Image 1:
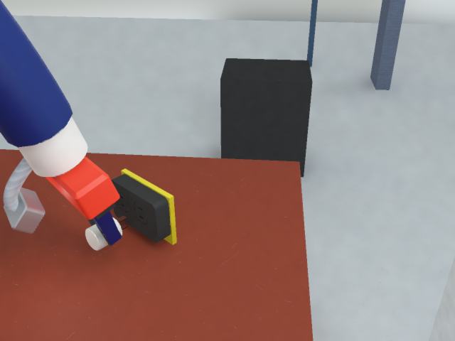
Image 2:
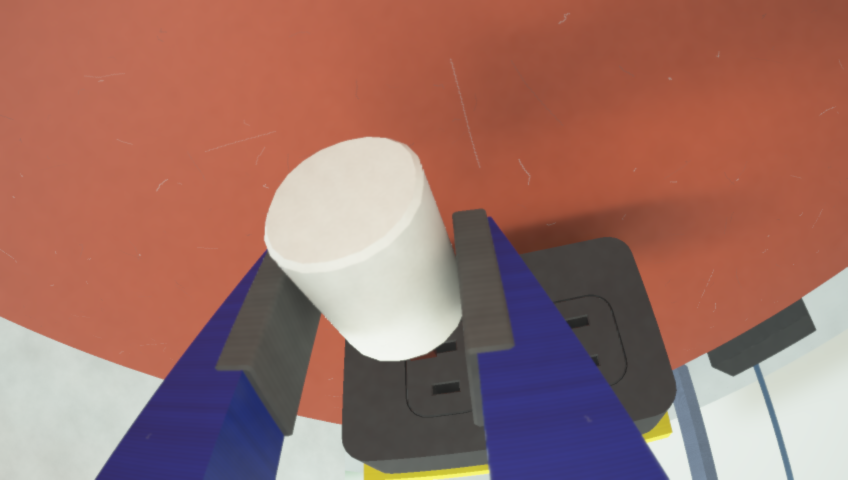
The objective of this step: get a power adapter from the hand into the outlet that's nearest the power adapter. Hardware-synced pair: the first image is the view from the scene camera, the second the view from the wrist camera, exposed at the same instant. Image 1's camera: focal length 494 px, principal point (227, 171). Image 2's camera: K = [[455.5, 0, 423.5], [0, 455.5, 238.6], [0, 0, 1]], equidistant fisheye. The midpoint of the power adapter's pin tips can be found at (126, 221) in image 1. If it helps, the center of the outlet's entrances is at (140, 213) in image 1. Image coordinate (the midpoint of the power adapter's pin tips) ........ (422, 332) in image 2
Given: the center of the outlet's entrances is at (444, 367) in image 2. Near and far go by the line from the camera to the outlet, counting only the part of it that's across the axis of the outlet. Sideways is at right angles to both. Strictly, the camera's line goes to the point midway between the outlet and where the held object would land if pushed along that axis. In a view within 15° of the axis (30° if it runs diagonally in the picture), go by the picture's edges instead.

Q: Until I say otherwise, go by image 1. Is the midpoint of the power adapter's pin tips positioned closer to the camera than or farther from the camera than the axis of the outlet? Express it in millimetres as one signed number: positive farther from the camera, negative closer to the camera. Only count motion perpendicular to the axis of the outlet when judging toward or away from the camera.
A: -0.2
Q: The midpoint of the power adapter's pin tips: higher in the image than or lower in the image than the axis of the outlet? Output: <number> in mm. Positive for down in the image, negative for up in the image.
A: 0.0
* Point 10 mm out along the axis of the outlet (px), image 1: (134, 216)
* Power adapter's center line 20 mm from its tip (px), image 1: (112, 228)
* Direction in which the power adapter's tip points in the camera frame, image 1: [0.67, -0.38, 0.64]
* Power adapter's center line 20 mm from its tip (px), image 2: (396, 290)
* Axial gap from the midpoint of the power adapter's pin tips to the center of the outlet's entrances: 22.7 mm
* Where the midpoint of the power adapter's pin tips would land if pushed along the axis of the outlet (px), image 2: (443, 367)
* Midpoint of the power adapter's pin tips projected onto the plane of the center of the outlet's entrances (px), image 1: (140, 213)
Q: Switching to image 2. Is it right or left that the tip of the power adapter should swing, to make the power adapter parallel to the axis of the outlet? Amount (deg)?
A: 1° left
